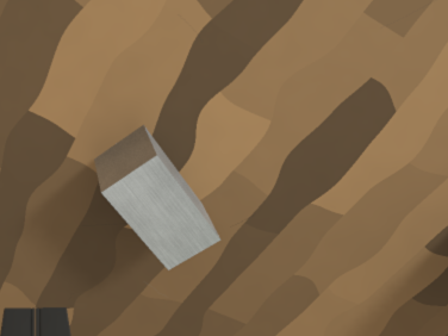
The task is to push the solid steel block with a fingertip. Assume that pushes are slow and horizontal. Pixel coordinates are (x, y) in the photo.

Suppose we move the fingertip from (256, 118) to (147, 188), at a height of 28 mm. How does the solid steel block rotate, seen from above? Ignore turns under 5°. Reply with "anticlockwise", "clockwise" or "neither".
anticlockwise
